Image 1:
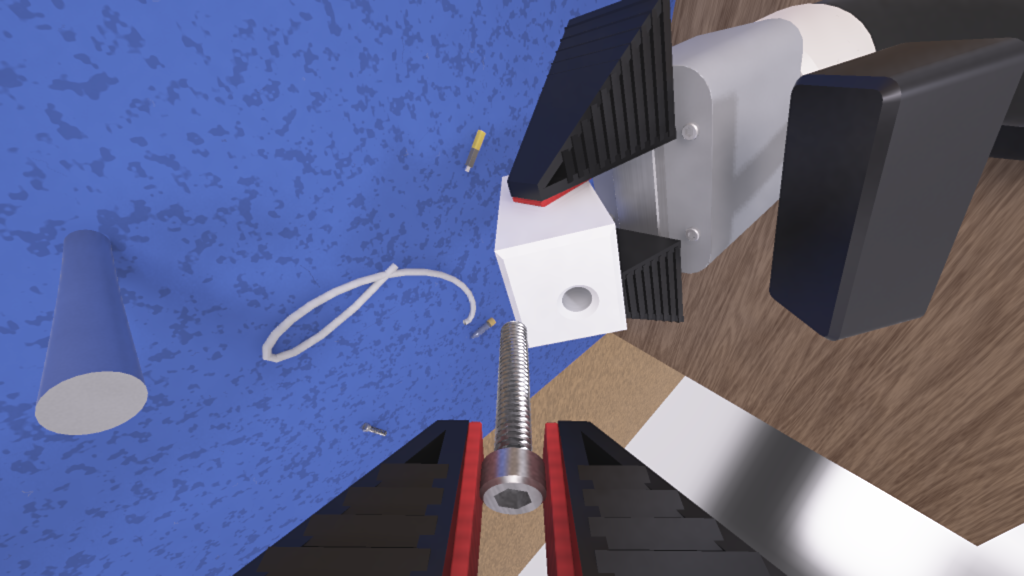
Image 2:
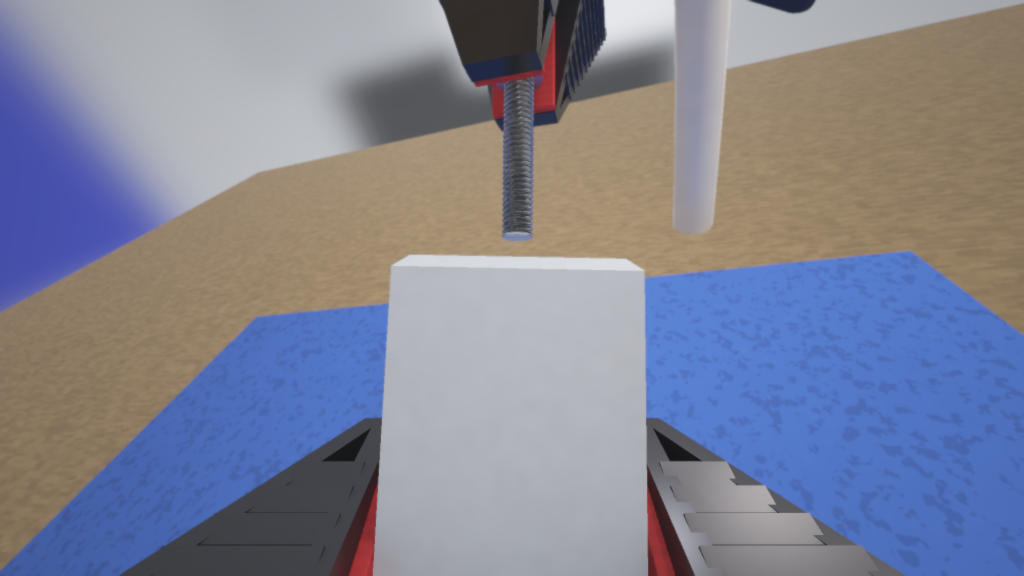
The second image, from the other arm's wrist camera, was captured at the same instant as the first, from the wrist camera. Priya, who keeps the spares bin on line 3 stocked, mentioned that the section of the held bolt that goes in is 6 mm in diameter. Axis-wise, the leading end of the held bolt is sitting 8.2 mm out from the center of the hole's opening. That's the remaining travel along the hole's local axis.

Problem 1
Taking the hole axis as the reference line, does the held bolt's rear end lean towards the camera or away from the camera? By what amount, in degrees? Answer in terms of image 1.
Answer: 1 deg away
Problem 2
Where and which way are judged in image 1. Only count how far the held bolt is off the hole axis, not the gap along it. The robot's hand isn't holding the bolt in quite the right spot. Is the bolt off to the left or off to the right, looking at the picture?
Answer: It's off to the left.
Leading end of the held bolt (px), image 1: [513, 330]
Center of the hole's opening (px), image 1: [577, 302]
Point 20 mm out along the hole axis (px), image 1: [593, 362]
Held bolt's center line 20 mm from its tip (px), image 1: [513, 403]
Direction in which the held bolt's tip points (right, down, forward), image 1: [0.01, -0.54, 0.84]
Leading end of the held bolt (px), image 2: [517, 237]
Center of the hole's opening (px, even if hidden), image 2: [501, 268]
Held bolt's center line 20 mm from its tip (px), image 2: [518, 136]
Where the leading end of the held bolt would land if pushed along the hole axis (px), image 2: [516, 281]
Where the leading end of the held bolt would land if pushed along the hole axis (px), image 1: [513, 309]
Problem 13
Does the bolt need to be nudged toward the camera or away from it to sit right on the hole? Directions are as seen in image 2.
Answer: Toward it
